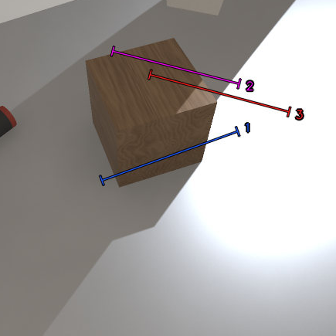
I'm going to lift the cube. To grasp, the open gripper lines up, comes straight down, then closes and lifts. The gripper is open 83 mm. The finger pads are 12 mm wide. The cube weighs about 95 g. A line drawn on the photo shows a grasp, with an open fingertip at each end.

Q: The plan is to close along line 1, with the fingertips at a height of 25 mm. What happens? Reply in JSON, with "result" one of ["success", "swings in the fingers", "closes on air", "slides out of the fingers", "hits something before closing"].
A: {"result": "success"}
